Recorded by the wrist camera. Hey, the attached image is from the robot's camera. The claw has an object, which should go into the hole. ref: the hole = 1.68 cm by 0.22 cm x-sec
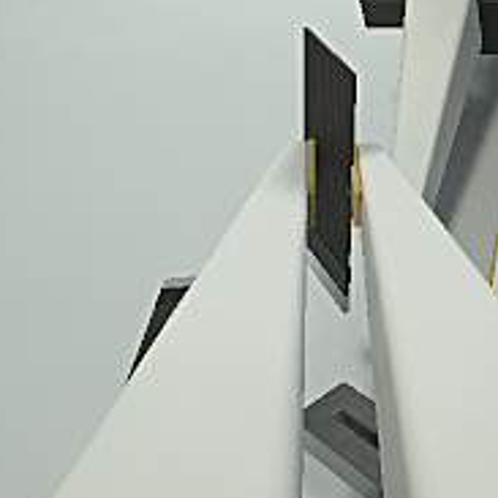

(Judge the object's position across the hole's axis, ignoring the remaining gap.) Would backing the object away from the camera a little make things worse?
Yes
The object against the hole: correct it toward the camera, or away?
toward the camera
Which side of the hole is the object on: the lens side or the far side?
the far side
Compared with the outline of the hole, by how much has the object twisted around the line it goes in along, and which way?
Clockwise, 12°.
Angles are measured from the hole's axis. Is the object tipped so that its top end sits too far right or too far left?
right
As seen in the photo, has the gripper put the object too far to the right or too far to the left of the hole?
It has put it too far to the left.
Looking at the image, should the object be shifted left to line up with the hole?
No
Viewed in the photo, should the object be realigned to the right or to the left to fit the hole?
Right
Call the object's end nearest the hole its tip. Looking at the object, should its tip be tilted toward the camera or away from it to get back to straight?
toward
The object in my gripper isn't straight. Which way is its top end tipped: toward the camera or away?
Toward the camera.
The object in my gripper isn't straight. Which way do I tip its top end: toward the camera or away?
Away from the camera.
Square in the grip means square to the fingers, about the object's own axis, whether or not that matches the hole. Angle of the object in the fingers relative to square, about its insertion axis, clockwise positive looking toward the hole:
-28°
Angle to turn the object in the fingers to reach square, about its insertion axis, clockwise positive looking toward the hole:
+28°
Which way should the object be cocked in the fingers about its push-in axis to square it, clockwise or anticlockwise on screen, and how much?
clockwise, 28°
